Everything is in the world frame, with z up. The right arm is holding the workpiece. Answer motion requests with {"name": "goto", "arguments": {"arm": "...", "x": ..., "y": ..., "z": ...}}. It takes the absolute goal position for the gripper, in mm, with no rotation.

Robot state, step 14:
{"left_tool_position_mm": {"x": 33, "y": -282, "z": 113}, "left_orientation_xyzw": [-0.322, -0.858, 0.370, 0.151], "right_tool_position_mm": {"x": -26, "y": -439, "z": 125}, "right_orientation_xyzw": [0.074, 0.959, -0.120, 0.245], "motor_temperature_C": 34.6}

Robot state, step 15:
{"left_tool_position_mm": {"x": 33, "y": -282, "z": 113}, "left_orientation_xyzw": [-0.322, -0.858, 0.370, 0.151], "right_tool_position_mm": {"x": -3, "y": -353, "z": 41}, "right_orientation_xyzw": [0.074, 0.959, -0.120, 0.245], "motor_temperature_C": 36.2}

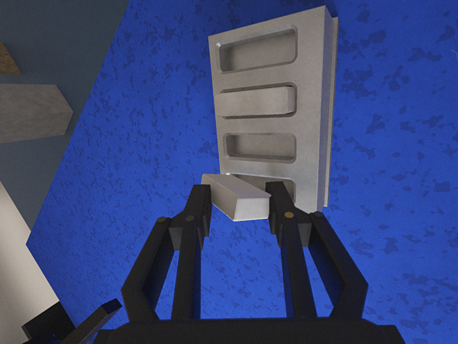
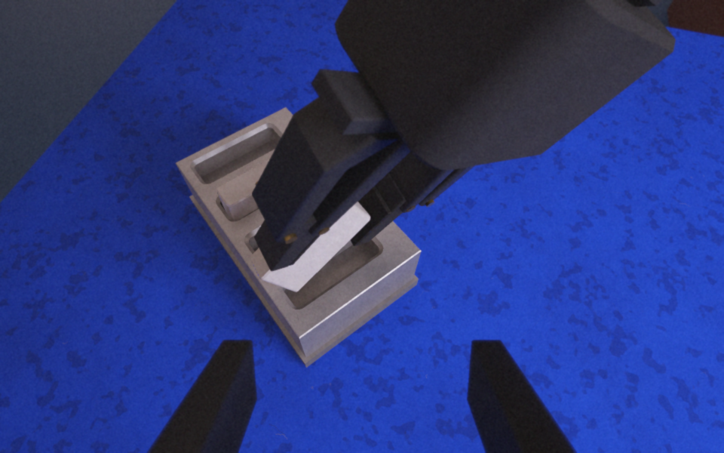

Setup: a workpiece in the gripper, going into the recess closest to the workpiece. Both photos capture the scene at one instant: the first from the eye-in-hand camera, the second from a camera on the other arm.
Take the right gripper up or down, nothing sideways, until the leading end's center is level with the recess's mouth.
{"name": "goto", "arguments": {"arm": "right", "x": -3, "y": -353, "z": 23}}
